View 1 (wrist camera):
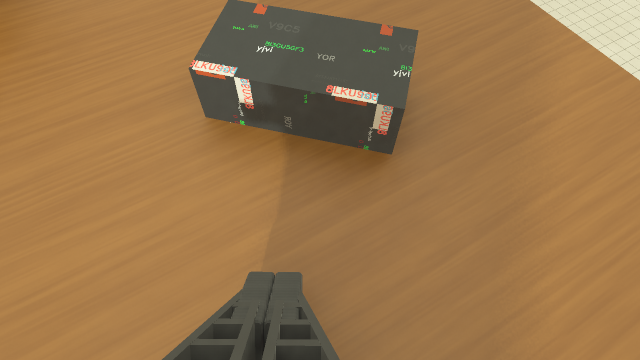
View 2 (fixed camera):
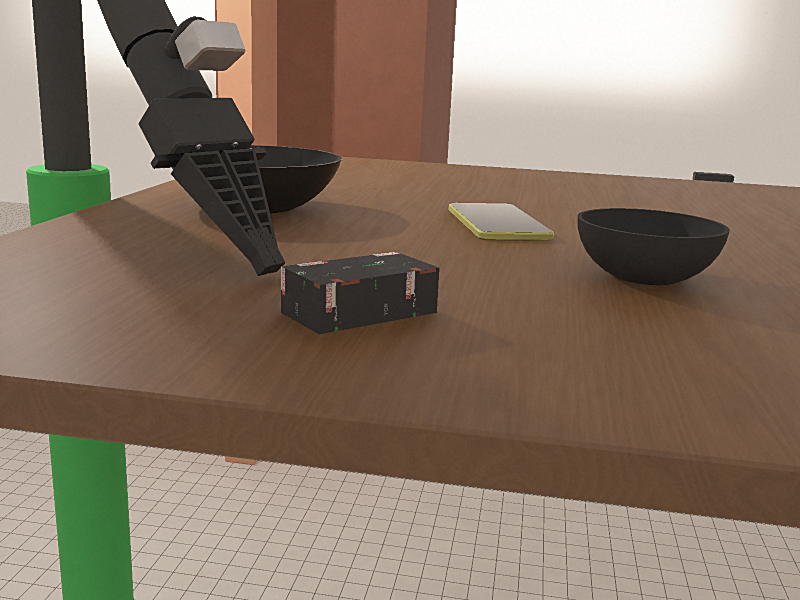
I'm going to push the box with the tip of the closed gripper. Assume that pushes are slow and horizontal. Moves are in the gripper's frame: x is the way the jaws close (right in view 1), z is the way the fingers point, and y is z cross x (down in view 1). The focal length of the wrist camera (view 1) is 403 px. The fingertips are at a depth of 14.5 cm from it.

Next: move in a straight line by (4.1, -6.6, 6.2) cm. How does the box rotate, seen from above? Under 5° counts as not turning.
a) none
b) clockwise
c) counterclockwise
c

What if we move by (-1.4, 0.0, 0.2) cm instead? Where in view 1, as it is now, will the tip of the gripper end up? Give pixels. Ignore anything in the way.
(237, 286)

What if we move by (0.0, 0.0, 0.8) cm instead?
(277, 280)

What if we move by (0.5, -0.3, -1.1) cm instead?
(286, 297)

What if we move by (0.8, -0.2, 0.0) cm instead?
(298, 285)
